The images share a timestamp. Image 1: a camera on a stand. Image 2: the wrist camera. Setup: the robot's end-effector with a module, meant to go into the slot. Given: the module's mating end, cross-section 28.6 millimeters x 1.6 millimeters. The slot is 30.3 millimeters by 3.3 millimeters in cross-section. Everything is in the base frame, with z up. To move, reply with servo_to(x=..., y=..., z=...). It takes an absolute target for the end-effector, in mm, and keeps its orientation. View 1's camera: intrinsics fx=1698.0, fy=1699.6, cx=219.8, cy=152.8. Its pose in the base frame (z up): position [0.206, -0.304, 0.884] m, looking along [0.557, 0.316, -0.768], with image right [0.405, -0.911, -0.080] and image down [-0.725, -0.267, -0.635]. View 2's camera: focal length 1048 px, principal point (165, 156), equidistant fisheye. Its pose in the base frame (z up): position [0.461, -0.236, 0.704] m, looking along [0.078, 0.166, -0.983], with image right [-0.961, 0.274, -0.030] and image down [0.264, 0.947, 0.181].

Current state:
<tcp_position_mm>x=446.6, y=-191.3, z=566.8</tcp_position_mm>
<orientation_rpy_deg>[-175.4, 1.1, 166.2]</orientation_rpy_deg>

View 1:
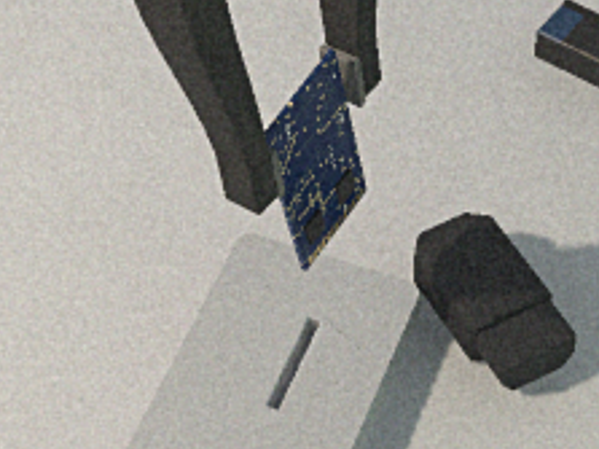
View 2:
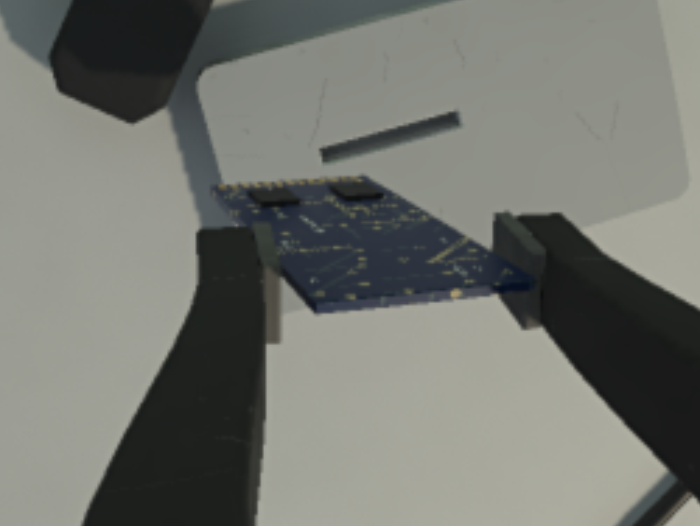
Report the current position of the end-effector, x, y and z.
x=446.6, y=-191.3, z=566.8
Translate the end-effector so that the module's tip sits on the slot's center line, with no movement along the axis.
servo_to(x=422.4, y=-188.1, z=566.8)
